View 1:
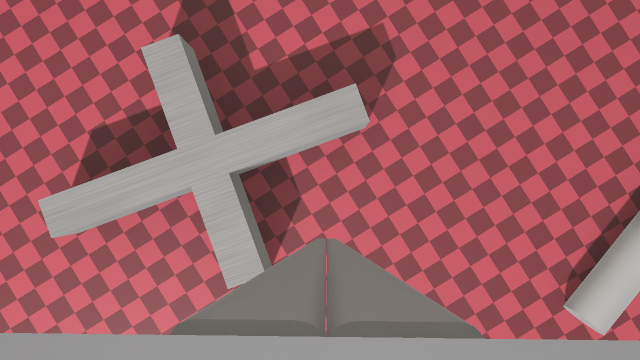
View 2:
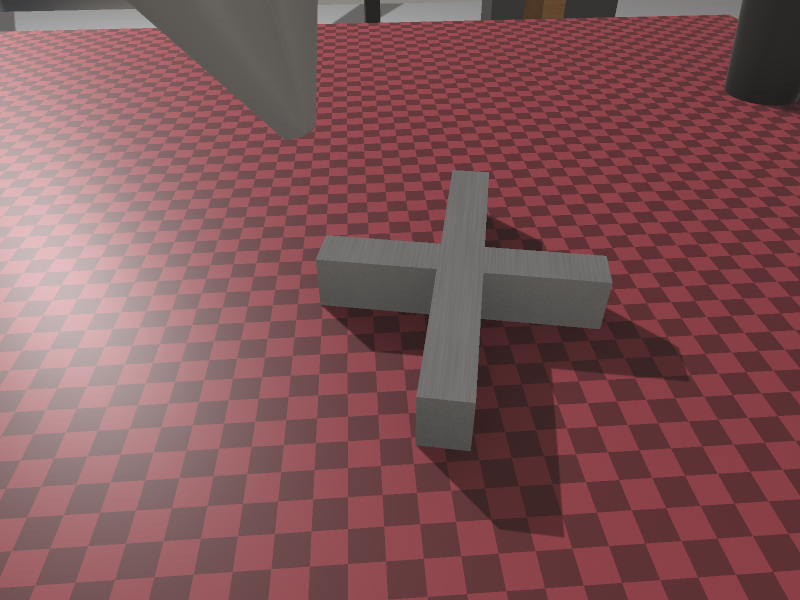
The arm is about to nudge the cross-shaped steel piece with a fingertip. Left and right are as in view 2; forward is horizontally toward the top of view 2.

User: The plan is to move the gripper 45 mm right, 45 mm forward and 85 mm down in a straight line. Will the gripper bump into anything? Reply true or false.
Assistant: true
